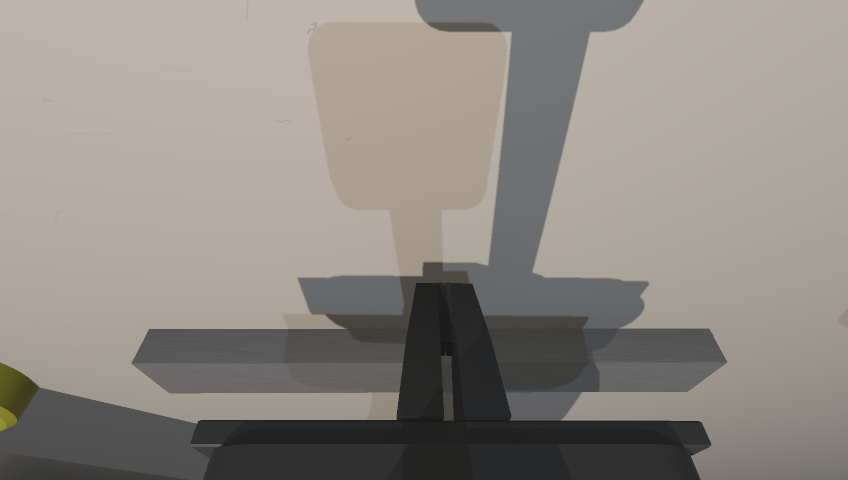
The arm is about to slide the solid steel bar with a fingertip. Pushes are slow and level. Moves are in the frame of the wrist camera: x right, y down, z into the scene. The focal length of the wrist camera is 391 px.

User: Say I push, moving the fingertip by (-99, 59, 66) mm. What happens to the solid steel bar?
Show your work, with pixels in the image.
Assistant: The push goes from (443, 290) to (242, 390).
In the image, it goes mostly left.
The center of mass is at (430, 361). Projected to the push's height, it's at (430, 368).
The push's line passes above the center of mass.
Pushing left, above the center of mass, turns it counterclockwise.
Answer: It slides, and turns counterclockwise by about 15° (seen from above).
